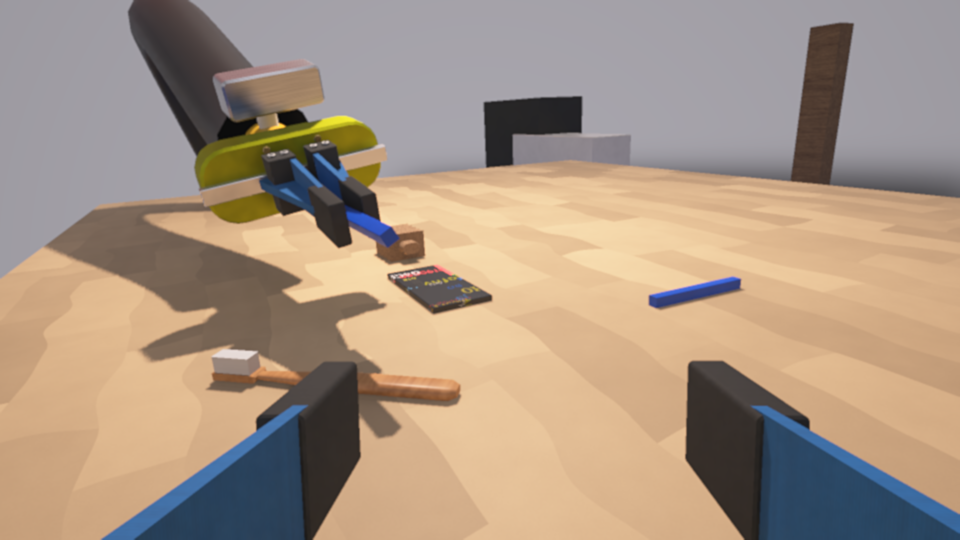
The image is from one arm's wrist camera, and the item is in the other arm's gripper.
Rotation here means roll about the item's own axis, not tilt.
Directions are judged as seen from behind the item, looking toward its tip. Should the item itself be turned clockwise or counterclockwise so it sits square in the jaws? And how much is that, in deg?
counterclockwise, 20°

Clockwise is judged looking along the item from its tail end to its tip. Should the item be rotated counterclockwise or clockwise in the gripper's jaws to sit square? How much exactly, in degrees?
counterclockwise, 20°

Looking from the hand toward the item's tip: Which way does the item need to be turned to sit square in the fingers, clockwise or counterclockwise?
counterclockwise

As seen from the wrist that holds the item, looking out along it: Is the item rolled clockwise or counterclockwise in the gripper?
clockwise
